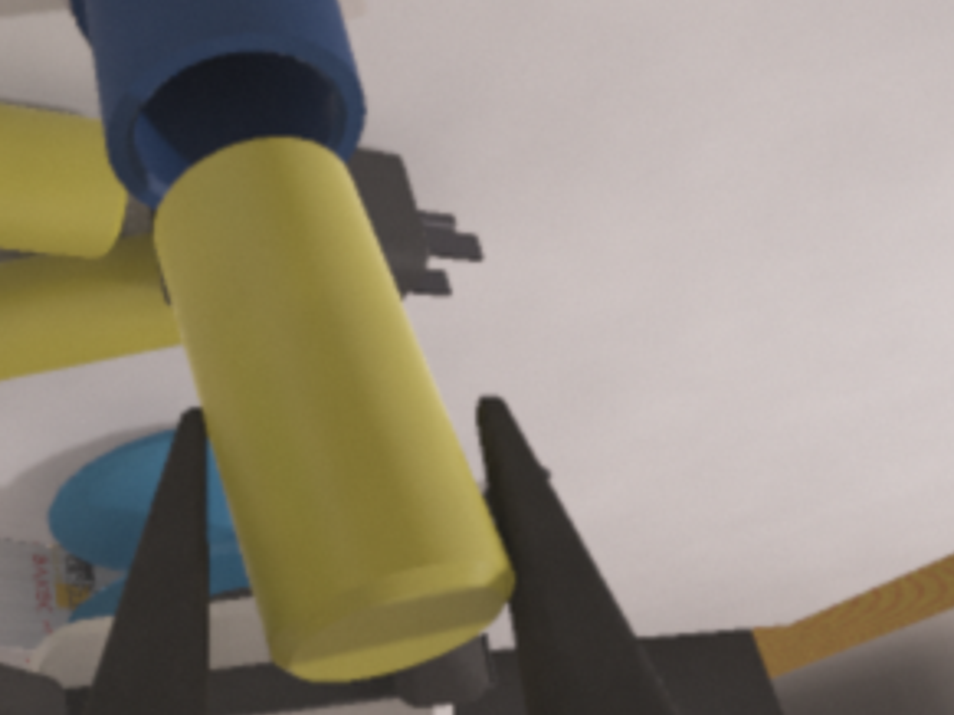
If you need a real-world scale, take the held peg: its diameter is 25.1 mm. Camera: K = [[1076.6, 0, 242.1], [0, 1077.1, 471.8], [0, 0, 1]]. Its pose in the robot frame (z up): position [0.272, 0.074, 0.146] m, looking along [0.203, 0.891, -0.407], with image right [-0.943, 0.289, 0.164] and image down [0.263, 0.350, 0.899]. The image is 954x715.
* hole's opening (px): (237, 137)
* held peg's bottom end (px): (250, 208)
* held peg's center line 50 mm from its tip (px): (374, 568)
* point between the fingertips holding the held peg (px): (341, 411)
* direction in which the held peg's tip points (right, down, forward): [-0.25, -0.84, 0.47]
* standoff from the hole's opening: 10.0 mm
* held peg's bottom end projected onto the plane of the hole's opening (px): (237, 145)
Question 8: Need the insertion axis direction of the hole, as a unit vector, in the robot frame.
[0.00, 0.00, -1.00]
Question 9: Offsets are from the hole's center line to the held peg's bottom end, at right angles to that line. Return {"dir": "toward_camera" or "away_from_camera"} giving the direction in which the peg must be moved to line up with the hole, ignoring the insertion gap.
{"dir": "toward_camera"}
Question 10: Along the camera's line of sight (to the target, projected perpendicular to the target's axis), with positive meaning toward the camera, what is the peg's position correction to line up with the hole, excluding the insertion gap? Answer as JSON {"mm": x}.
{"mm": 1.4}
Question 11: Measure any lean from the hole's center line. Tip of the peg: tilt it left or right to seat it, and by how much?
Right by 6°
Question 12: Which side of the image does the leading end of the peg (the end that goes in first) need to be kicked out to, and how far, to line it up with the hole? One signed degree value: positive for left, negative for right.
-6°
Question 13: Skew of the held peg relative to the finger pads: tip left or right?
left
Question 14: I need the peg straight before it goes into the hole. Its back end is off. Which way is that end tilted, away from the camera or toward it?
Toward the camera.
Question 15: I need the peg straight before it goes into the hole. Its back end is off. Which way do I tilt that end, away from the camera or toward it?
Away from the camera.
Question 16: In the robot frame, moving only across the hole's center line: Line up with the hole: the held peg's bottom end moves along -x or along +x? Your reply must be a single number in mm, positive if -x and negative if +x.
0.4
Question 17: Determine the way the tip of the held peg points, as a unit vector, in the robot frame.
[0.11, 0.06, -0.99]
